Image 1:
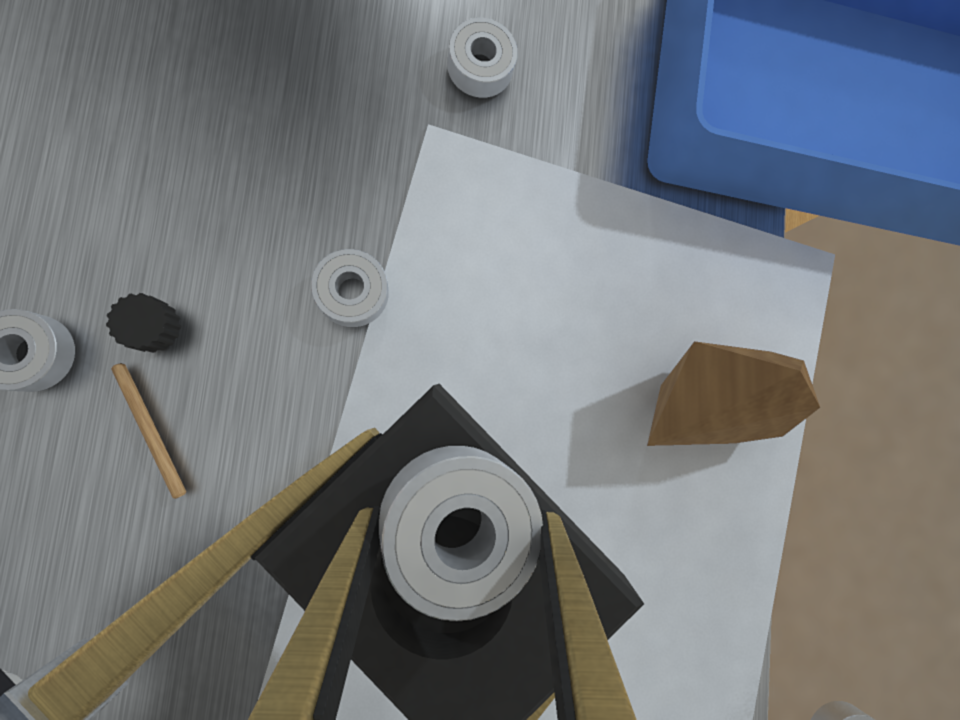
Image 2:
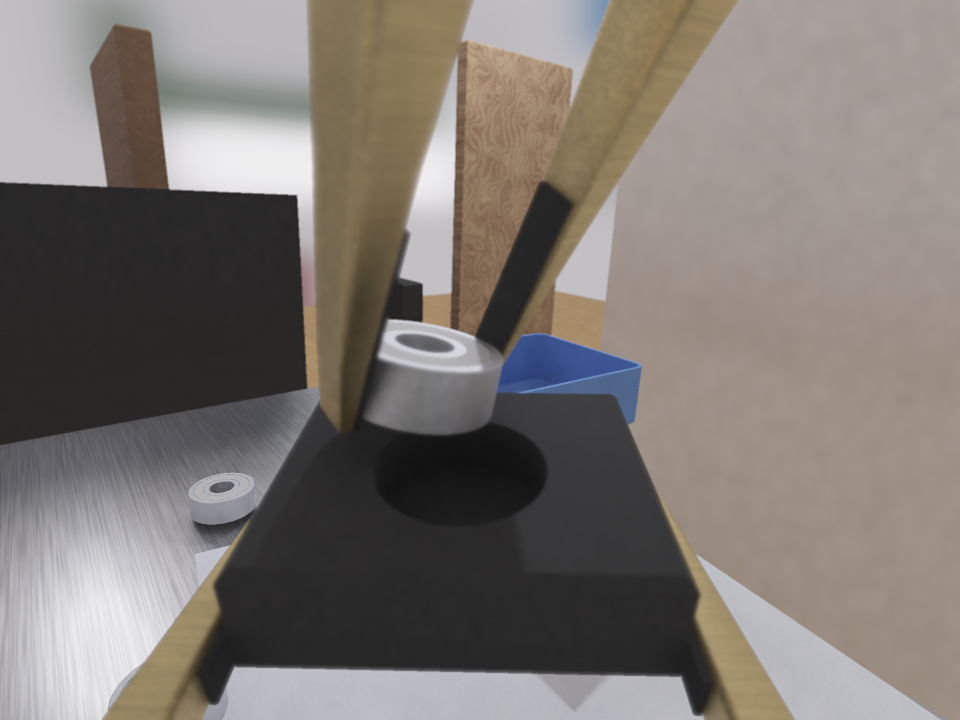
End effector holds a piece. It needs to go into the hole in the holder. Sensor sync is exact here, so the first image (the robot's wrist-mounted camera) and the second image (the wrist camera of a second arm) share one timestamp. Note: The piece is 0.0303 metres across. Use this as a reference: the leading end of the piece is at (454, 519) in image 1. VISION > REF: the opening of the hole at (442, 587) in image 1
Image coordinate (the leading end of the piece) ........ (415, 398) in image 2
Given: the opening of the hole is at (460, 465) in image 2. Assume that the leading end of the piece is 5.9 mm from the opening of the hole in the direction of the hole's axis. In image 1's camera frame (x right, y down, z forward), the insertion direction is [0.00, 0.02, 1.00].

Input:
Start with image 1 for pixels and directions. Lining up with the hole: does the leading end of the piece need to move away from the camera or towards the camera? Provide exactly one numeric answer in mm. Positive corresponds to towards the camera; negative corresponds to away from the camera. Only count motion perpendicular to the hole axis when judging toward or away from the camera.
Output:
-16.2
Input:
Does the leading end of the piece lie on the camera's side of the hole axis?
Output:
Yes
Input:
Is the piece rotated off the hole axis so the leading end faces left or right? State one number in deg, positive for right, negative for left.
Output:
-14
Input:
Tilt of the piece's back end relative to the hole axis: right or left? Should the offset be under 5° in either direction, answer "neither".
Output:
Right
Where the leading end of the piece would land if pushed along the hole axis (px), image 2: (416, 424)
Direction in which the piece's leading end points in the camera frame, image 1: [-0.23, -0.01, 0.97]
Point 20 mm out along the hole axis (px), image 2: (459, 362)
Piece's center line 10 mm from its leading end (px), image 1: (463, 536)
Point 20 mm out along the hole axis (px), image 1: (433, 632)
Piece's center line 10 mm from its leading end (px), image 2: (423, 350)
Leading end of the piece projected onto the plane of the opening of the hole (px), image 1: (455, 512)
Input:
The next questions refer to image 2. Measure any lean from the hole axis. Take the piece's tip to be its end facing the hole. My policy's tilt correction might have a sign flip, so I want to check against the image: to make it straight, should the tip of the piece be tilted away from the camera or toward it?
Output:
The tip should be tilted away from the camera.
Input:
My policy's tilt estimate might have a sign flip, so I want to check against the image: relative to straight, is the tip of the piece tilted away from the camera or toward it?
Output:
The tip is tilted toward the camera.
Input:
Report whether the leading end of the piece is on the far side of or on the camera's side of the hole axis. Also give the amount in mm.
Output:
14.1 mm to the far side
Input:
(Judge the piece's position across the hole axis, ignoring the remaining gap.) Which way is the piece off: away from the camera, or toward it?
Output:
away
